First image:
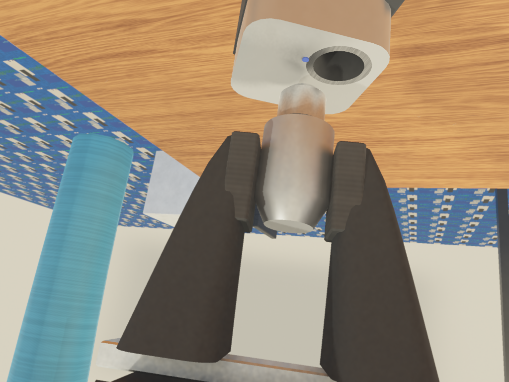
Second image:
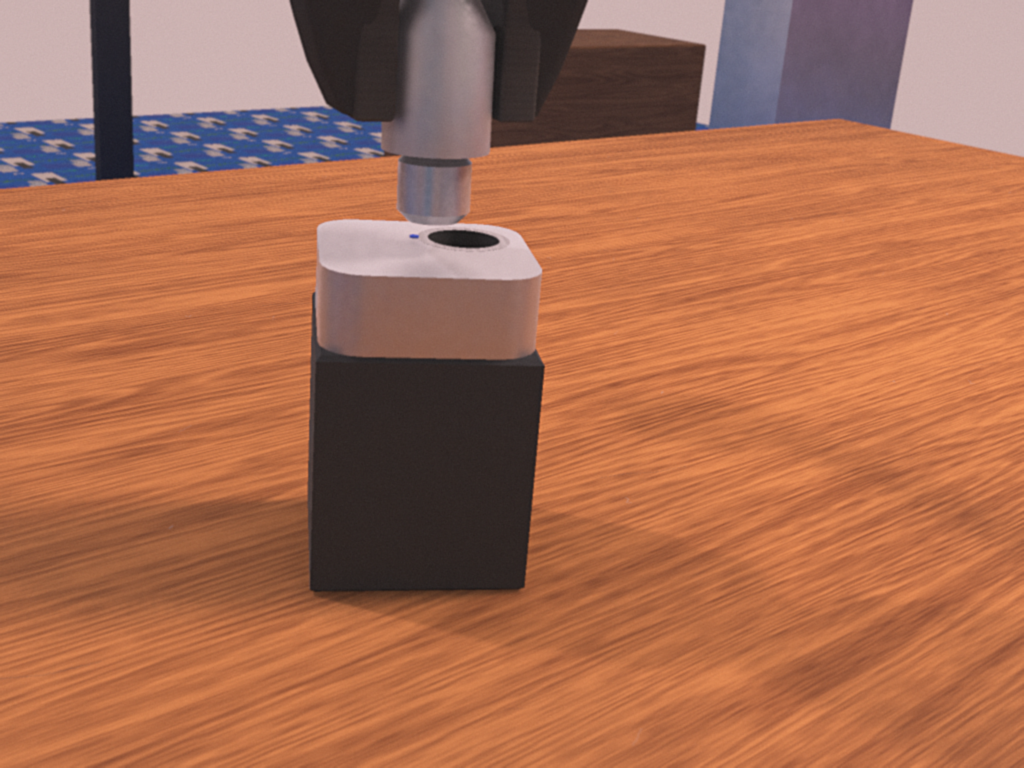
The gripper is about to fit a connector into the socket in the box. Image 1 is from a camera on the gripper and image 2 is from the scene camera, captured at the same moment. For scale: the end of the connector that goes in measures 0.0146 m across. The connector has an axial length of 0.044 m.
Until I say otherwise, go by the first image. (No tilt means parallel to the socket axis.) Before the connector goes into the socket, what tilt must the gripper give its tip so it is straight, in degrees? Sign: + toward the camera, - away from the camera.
+2°

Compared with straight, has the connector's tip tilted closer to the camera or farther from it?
Farther from the camera.

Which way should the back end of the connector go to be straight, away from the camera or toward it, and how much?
Away from the camera, 2 degrees.

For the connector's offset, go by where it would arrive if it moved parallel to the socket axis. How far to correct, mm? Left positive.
-9.9 mm

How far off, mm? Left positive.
9.9 mm

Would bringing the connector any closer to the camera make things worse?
No
